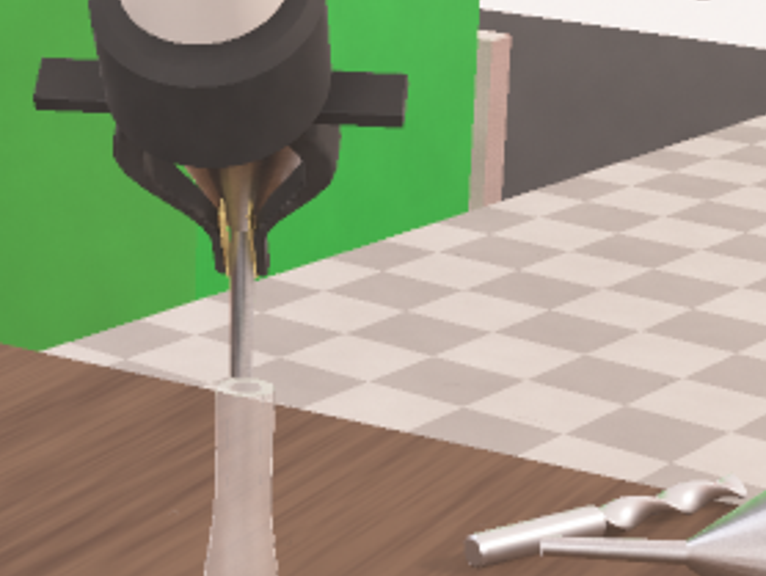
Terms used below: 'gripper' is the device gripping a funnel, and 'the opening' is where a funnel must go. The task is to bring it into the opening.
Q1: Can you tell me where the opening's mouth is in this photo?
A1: [245, 387]
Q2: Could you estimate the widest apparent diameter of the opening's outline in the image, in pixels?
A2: 34 px
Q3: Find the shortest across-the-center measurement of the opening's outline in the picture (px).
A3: 11 px
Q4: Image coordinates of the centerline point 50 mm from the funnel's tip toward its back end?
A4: [243, 210]
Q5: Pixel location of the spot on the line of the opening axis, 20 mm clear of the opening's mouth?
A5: [247, 321]
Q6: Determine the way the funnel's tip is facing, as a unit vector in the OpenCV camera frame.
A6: [0.01, 0.95, 0.32]
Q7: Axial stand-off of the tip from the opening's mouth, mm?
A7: 3 mm
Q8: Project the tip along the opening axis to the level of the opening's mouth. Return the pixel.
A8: [240, 386]
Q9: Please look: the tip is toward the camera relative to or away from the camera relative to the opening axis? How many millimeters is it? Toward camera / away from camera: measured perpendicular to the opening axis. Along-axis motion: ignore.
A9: Hard to tell from this view: probably between 4 mm toward and 7 mm away. I'd look again from closer, or from another side.
